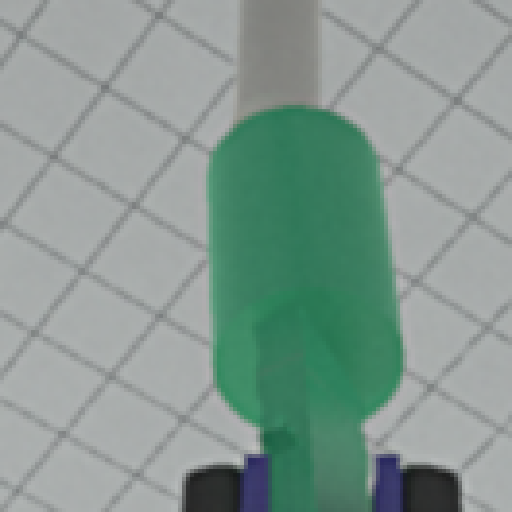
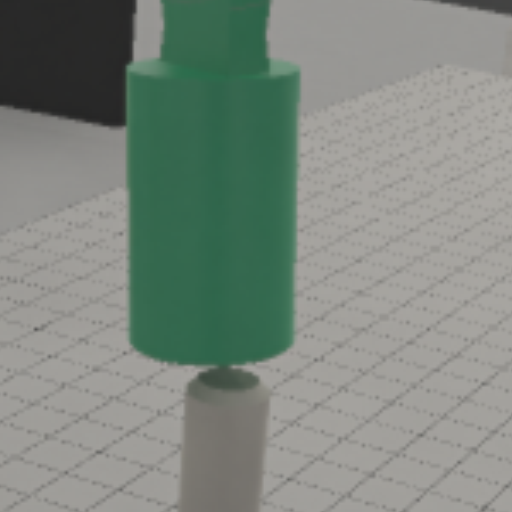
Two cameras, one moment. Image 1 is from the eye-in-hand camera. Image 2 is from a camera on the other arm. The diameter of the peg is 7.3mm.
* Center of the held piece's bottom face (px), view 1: (293, 177)
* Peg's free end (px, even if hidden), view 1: (276, 138)
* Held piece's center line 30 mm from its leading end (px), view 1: (313, 420)
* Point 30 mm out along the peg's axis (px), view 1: (269, 348)
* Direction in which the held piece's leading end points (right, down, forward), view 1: [-0.06, -0.68, 0.73]
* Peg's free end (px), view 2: (229, 378)
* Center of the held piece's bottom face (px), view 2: (211, 342)
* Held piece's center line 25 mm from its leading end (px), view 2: (213, 52)
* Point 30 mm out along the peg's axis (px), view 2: (257, 32)
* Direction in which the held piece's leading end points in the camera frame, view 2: [-0.02, 0.89, 0.45]
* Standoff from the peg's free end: 2.4 mm
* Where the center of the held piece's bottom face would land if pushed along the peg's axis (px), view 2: (209, 368)
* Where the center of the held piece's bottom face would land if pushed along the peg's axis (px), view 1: (293, 162)
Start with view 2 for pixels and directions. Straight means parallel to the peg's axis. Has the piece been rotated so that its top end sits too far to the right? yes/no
no
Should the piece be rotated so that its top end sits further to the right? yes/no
yes
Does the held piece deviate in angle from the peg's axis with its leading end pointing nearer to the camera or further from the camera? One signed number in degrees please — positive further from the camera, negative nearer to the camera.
-4.0
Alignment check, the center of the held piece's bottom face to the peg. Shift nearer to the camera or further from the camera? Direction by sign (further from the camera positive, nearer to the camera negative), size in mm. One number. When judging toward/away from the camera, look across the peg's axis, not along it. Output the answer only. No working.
-2.0
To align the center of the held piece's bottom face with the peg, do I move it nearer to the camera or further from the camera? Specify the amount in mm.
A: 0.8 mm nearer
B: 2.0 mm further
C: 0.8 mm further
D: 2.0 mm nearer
D
